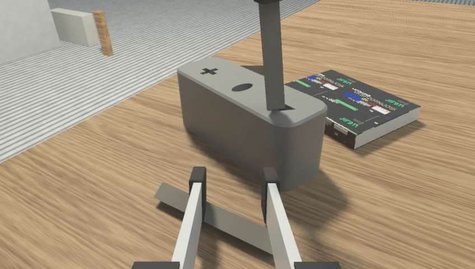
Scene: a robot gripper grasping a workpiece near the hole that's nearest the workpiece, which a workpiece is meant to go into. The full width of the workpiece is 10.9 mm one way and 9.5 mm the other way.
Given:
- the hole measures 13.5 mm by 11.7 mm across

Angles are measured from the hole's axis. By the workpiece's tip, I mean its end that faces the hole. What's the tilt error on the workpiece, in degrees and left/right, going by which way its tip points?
6° right
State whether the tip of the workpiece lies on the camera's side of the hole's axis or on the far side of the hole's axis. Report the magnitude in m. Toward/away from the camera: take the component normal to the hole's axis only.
camera's side, 0.0056 m
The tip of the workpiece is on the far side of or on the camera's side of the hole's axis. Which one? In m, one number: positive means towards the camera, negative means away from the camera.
0.0056
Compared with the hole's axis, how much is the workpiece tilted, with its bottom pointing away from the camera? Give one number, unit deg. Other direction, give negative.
-6
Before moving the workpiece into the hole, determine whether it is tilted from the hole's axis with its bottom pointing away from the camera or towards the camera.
towards
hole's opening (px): (283, 107)
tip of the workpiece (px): (274, 108)
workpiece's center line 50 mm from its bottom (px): (268, 21)
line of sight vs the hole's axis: 62°
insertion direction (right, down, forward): [0.02, 0.84, 0.54]
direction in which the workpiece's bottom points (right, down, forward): [0.11, 0.90, 0.43]
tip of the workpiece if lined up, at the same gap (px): (283, 104)
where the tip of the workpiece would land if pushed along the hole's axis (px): (274, 111)
